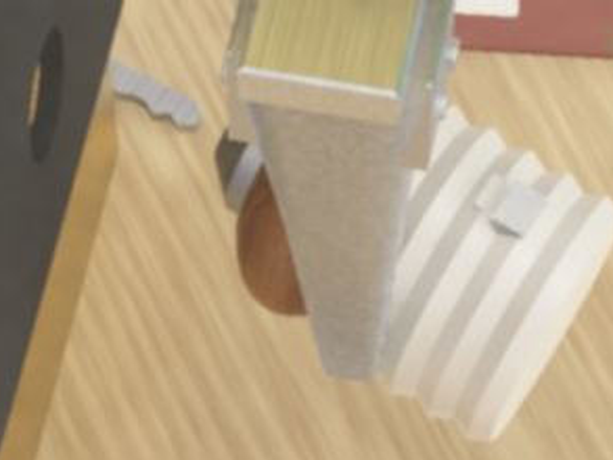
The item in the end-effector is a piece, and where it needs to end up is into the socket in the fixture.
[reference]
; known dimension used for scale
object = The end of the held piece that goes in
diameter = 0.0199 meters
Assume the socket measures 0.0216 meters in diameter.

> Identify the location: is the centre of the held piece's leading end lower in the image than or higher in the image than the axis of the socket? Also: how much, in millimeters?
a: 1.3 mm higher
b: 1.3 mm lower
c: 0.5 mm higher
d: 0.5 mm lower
b
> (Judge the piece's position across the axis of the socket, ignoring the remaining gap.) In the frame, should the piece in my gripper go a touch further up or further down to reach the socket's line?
up
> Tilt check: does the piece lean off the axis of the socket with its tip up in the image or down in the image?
up
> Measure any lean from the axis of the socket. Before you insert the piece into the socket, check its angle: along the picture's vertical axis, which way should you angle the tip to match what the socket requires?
Down
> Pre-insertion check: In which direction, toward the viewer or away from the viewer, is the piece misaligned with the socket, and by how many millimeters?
Away from the viewer, 3.8 mm
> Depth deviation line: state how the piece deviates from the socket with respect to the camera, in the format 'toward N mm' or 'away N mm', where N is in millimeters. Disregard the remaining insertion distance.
away 3.8 mm
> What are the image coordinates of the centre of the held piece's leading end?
(228, 134)
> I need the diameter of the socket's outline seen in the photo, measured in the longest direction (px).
141
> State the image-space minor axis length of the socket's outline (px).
29
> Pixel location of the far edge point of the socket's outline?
(61, 98)
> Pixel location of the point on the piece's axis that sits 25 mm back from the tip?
(364, 216)
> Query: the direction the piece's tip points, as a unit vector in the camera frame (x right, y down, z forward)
[-0.86, -0.51, 0.02]
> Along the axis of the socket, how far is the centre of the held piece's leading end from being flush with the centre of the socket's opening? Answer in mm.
28.2 mm
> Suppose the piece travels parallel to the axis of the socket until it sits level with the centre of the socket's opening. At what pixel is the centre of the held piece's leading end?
(51, 105)
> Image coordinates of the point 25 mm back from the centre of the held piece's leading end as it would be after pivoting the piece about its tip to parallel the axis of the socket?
(385, 160)
